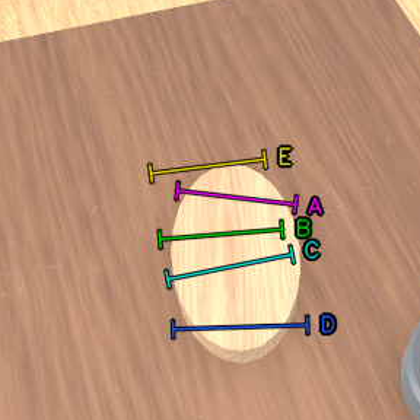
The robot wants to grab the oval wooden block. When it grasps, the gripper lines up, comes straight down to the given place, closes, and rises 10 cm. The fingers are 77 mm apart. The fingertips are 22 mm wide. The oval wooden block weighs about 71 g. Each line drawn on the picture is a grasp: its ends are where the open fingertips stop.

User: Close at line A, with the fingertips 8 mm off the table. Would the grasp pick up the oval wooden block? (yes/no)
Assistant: yes
